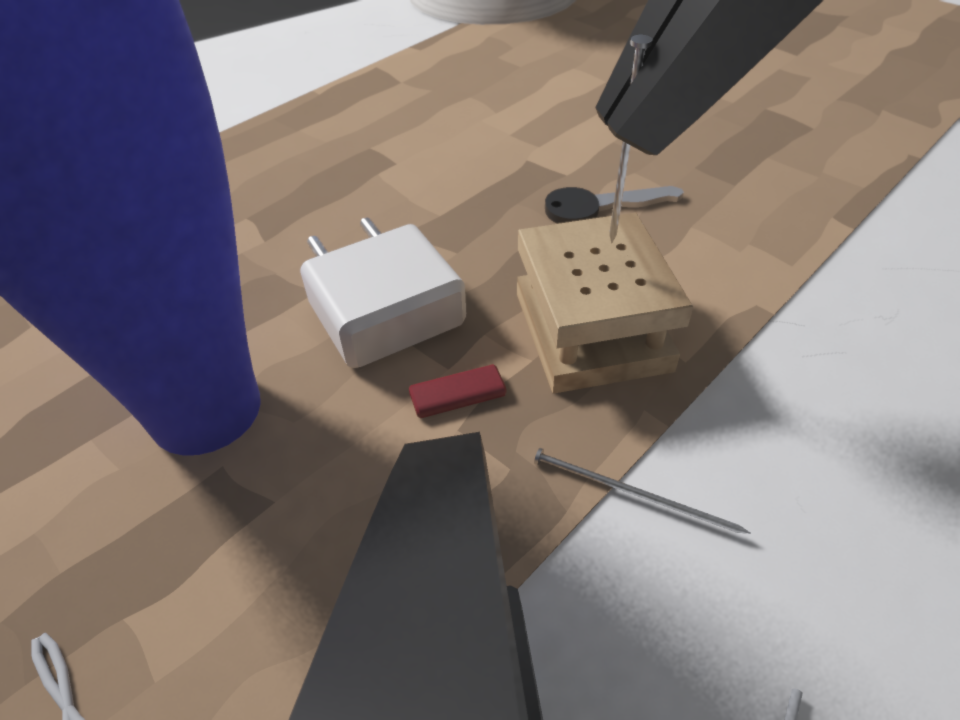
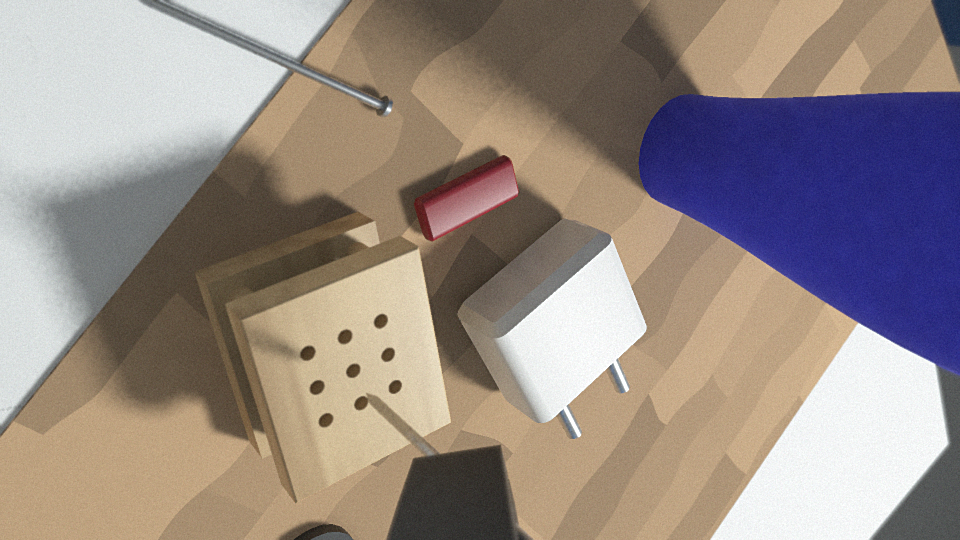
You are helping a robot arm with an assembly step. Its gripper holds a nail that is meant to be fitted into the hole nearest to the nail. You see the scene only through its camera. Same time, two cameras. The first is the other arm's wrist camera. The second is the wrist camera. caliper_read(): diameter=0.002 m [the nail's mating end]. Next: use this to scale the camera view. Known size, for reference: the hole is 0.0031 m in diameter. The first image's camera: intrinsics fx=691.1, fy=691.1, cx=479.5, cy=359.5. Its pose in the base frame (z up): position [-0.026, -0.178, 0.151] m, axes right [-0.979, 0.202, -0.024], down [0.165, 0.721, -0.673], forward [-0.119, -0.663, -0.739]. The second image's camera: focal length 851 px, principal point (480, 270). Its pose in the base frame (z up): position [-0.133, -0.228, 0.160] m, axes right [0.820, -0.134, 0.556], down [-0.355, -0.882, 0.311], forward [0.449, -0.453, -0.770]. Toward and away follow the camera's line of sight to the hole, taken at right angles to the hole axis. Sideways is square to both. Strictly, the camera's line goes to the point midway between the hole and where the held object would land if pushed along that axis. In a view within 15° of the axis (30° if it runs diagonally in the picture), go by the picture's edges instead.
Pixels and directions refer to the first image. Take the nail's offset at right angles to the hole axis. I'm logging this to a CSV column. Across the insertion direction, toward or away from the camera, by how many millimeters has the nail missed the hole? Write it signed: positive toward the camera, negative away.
-1.0
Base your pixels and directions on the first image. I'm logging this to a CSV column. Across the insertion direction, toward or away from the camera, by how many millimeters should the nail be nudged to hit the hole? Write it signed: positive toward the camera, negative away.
1.0
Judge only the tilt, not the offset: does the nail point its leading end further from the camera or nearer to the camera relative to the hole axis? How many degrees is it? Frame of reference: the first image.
0°
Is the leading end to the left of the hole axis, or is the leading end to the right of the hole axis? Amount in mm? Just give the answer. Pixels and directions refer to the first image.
1.0 mm right
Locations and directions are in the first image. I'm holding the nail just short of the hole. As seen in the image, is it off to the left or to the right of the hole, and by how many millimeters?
To the right, 1.0 mm
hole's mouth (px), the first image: (604, 268)
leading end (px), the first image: (611, 243)
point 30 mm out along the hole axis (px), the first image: (617, 173)
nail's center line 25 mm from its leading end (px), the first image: (623, 160)
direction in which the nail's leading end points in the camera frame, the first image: [0.02, 0.67, 0.74]
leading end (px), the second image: (366, 393)
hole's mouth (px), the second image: (353, 370)
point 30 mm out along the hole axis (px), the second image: (433, 443)
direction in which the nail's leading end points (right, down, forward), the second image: [-0.56, -0.31, 0.77]
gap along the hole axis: 8.0 mm
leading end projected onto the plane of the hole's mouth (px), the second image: (347, 375)
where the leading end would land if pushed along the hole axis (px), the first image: (608, 266)
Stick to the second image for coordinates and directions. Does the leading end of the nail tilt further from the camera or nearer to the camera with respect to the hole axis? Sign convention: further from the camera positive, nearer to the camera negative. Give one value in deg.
0
